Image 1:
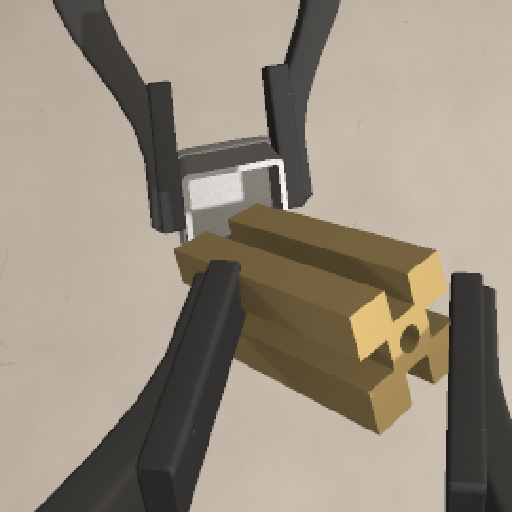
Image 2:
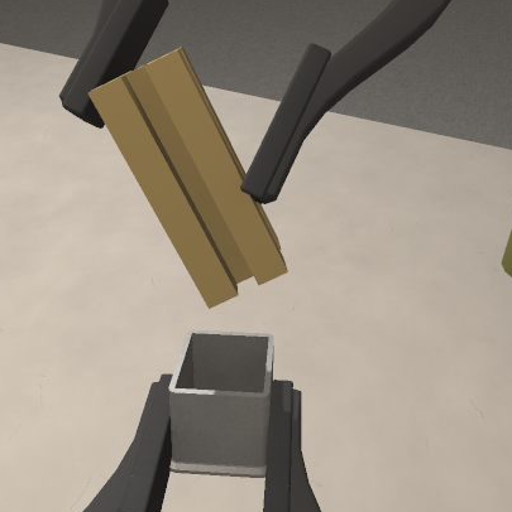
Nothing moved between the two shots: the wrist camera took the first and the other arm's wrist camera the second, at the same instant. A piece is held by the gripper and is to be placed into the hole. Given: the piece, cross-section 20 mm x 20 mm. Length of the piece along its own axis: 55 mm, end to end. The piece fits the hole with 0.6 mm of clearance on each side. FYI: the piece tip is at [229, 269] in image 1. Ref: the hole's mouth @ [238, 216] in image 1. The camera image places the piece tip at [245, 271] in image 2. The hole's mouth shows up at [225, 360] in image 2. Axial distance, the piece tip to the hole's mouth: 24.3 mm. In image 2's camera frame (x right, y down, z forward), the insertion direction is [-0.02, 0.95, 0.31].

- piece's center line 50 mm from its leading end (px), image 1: [389, 331]
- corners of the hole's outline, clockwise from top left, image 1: [188, 181], [278, 164], [286, 250], [197, 269]
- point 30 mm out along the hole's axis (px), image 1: [254, 257]
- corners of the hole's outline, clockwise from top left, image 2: [192, 333], [268, 336], [263, 393], [174, 388]
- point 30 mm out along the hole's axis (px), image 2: [224, 255]
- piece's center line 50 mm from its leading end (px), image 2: [149, 87]
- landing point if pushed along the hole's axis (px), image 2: [245, 353]
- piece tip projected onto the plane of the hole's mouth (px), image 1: [218, 234]
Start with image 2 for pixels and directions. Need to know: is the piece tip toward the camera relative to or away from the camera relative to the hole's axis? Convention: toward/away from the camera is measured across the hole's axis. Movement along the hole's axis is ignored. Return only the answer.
away
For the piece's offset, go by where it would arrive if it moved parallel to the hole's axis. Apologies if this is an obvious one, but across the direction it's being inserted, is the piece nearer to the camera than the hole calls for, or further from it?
further
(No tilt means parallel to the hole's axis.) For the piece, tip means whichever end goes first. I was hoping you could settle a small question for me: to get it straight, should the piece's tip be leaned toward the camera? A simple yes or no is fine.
No
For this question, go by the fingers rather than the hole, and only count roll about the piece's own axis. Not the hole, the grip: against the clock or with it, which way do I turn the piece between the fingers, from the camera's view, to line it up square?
with
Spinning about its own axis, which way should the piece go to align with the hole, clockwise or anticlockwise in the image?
It should go clockwise.
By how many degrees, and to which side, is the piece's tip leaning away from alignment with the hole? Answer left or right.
25 degrees, right
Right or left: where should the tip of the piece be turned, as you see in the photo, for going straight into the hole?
left
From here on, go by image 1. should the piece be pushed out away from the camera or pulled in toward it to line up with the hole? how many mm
pulled in toward the camera, 2.2 mm
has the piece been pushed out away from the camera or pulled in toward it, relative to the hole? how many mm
pushed out away from the camera, 2.2 mm
